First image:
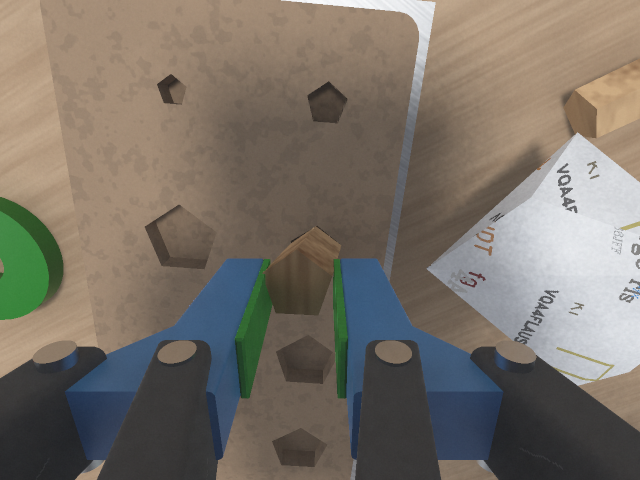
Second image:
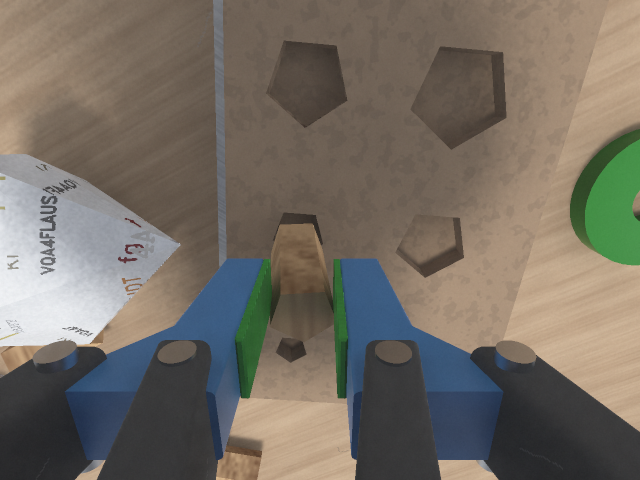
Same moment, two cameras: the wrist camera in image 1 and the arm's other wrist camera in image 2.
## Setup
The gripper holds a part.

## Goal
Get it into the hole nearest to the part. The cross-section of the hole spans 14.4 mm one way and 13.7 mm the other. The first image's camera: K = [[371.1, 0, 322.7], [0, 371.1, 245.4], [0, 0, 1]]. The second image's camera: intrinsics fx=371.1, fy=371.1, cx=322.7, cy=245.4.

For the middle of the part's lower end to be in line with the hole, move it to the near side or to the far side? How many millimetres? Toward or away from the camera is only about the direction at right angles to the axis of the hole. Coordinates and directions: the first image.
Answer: 1.1 mm to the far side
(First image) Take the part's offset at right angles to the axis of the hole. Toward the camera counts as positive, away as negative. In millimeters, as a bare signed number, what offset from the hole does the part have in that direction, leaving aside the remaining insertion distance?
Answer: 1.1
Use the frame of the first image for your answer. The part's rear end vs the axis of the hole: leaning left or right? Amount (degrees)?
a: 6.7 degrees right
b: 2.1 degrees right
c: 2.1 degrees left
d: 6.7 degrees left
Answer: d
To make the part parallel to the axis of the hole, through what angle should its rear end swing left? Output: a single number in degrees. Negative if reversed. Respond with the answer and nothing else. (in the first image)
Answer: -6.7
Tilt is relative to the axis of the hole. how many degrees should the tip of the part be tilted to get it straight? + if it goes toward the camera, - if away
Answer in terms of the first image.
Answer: +9.2°
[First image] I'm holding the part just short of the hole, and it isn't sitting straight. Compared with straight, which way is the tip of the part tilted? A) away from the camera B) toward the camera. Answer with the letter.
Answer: A
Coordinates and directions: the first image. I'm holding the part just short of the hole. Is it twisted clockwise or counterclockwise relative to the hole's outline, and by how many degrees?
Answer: Counterclockwise, 4.7 degrees.
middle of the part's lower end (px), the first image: [315, 252]
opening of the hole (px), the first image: [315, 250]
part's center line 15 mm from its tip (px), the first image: [307, 267]
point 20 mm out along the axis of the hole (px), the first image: [313, 282]
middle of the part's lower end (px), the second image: [296, 243]
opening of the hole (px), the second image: [298, 234]
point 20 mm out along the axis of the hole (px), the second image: [293, 263]
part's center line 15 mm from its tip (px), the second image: [299, 275]
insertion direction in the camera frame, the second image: [0.00, -0.37, 0.93]
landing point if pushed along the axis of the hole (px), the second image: [297, 238]
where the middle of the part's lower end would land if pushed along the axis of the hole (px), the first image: [315, 247]
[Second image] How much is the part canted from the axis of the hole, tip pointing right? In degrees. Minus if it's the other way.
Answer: -7.9
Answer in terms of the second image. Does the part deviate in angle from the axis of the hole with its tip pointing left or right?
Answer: left
